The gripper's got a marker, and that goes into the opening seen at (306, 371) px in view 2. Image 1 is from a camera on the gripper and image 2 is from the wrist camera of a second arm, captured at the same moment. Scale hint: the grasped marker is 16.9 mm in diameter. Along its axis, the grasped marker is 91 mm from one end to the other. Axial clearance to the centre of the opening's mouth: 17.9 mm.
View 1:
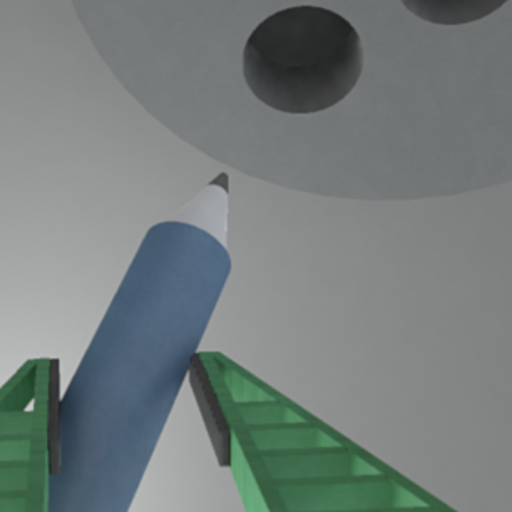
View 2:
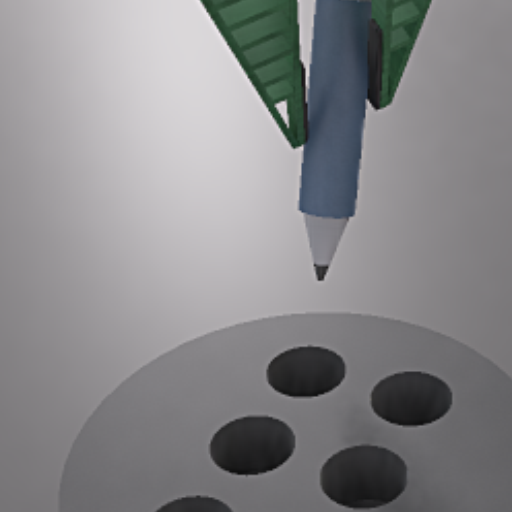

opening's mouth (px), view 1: x=302, y=61
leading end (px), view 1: x=224, y=175
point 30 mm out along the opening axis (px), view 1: x=308, y=138
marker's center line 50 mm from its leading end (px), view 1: x=128, y=378
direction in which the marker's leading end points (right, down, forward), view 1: [0.39, -0.70, 0.60]
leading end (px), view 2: x=320, y=280
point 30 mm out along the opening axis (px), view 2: x=298, y=289
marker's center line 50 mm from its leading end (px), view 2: x=335, y=113
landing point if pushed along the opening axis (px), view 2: x=324, y=327
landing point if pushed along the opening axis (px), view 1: x=226, y=129
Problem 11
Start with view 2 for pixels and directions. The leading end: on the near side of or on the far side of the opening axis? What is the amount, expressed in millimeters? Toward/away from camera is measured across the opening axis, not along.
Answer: far side, 21 mm
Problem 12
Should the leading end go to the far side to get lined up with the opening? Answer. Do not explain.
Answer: no
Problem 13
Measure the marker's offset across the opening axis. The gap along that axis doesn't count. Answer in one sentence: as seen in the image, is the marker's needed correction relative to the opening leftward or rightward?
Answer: Its needed correction is leftward.
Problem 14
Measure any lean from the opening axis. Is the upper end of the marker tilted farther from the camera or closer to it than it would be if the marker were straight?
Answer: farther
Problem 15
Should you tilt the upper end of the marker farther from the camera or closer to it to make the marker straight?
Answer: closer
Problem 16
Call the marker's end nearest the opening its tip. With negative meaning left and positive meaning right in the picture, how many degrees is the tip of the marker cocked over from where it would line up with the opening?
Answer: -10°
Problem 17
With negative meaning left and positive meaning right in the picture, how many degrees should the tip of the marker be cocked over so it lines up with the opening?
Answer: 10°
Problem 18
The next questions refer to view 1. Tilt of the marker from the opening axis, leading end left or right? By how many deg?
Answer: right, 17°
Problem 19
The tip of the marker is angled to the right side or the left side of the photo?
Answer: It is angled to the right side.
